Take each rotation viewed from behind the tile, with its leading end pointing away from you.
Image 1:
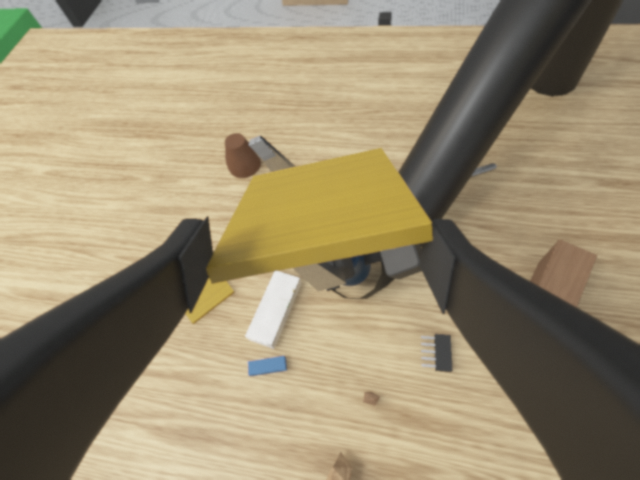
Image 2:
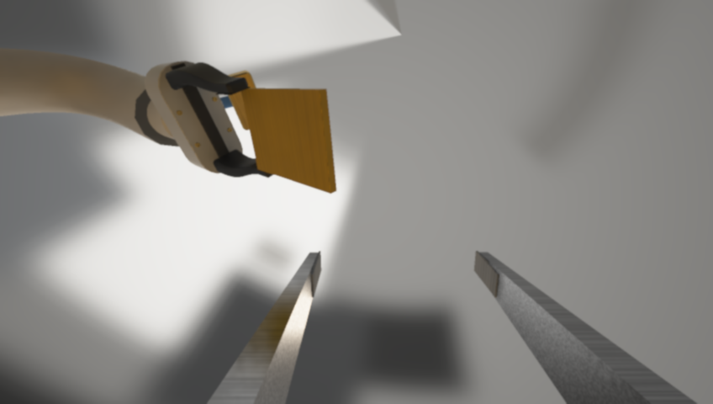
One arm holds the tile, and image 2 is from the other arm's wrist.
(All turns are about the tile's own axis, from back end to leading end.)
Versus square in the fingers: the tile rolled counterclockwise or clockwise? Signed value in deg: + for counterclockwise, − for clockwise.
12.9

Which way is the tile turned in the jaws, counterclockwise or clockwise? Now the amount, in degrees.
counterclockwise, 12.9°
